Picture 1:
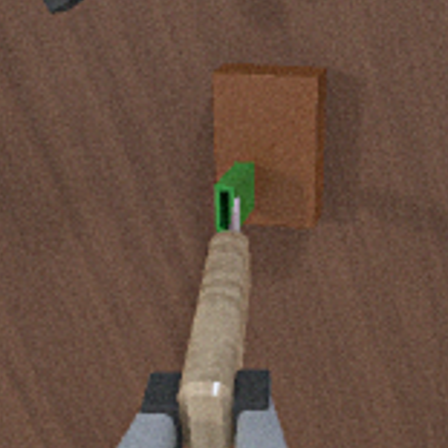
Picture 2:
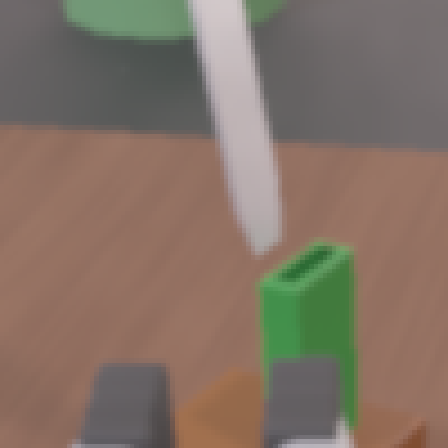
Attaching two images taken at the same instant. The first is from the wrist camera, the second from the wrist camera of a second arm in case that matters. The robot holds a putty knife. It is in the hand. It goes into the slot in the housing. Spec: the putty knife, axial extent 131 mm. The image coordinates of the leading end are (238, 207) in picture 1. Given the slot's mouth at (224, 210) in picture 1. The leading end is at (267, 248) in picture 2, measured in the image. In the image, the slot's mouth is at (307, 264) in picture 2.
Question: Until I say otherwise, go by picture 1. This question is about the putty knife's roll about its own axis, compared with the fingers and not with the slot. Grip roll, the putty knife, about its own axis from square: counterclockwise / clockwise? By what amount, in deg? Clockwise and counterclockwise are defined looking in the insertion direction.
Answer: 0.0°

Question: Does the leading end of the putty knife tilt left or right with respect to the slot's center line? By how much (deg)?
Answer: left, 10.6°

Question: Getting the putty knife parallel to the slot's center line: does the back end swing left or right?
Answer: left

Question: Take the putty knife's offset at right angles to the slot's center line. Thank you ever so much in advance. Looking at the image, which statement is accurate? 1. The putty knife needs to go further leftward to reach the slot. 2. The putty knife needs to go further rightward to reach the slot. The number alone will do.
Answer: 1

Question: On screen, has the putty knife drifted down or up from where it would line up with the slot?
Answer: Up

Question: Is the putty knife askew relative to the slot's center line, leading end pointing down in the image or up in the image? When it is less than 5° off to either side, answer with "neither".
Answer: neither

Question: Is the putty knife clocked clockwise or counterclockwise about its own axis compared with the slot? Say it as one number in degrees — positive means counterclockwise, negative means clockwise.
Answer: 2.7
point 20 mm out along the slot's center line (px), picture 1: (209, 229)
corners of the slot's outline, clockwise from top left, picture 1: (218, 190), (229, 191), (230, 229), (220, 228)
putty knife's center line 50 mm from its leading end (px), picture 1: (230, 266)
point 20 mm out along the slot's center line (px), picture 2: (301, 136)
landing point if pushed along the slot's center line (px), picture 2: (267, 262)
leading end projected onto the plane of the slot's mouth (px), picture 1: (240, 205)

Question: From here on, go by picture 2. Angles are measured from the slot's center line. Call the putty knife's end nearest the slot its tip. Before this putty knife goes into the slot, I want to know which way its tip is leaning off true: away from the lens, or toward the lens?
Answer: Toward the lens

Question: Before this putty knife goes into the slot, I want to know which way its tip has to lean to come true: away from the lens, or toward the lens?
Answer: Away from the lens

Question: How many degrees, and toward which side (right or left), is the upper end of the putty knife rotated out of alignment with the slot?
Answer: 8.2° to the left
